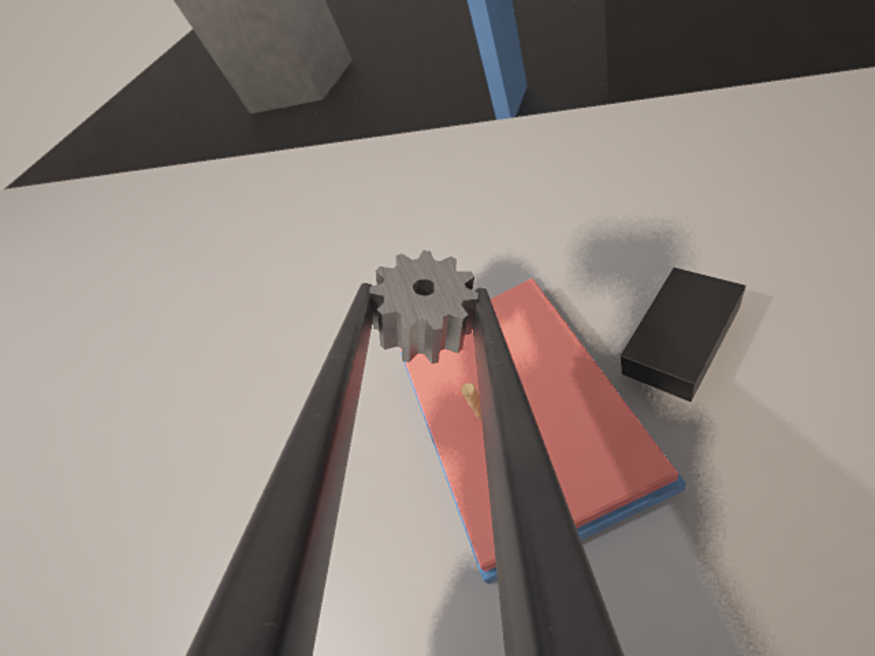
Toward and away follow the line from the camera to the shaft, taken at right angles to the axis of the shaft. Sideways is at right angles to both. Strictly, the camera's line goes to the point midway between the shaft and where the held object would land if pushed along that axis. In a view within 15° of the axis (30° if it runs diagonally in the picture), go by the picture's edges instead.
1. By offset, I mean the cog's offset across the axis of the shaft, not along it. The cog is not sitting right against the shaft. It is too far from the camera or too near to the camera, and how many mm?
Too far from the camera, by 1.9 mm.

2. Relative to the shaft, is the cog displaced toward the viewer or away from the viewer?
Away from the viewer

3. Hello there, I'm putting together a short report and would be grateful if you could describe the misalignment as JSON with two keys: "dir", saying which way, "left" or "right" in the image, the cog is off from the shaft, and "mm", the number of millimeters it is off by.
{"dir": "left", "mm": 2.2}

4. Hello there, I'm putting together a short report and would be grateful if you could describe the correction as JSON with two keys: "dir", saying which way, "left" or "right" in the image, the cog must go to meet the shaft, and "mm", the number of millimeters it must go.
{"dir": "right", "mm": 2.2}

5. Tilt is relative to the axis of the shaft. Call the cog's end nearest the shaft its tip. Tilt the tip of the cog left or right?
Right

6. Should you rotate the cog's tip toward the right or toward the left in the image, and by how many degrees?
Toward the right, 20°
